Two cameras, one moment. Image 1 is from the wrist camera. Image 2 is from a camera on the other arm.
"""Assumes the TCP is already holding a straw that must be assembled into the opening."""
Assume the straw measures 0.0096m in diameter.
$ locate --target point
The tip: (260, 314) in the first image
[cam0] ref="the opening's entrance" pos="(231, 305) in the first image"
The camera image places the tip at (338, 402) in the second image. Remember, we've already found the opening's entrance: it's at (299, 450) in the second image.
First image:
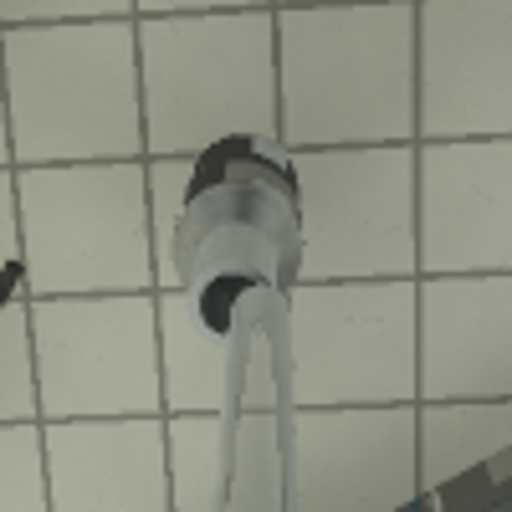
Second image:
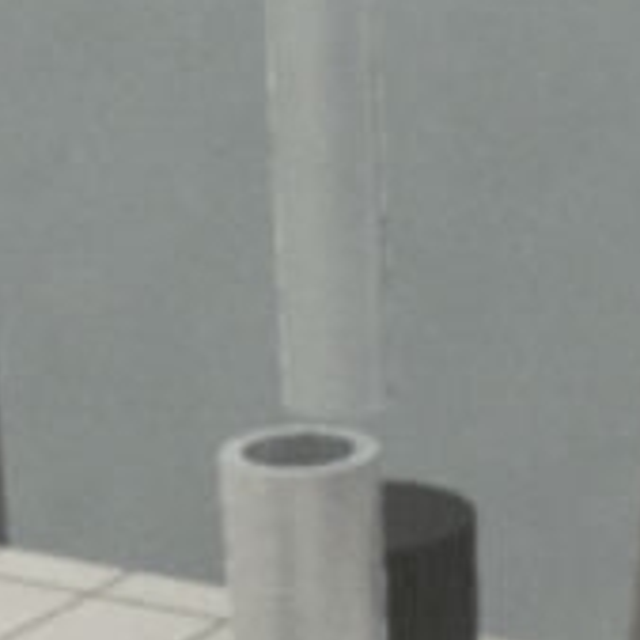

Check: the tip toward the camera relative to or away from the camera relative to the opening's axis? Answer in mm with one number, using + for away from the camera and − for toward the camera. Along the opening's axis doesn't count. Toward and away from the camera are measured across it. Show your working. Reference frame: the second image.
The second image: tip at (338, 402), opening at (299, 450)
The first image: tip at (260, 314), opening at (231, 305)
Let g be the gap along the axis, d the offset away from the second image's camera, and s the offset to the right in the second image
s ≈ 3.7 mm
In the second image it looks 4.1 mm out along the axis: 0.95 g + 0.3 d = 4.1
In the first image it looks 1.1 mm out along the axis: 0.25 g - 0.72 d - 0.65 s = 1.1
Solving: g = 5.3 mm, d = -3.0 mm
Answer: -3.0
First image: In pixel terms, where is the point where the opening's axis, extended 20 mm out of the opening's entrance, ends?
(228, 337)
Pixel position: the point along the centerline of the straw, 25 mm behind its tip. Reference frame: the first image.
(259, 357)
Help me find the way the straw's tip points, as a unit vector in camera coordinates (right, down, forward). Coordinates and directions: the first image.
[0.06, -0.40, 0.91]
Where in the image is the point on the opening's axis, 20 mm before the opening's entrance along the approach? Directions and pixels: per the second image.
(289, 234)
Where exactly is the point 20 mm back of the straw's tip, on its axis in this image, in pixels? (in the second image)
(329, 181)
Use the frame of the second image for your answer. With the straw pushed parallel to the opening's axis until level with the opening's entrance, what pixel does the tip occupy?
(340, 458)
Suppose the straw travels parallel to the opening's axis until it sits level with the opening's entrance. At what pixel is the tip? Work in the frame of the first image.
(260, 306)
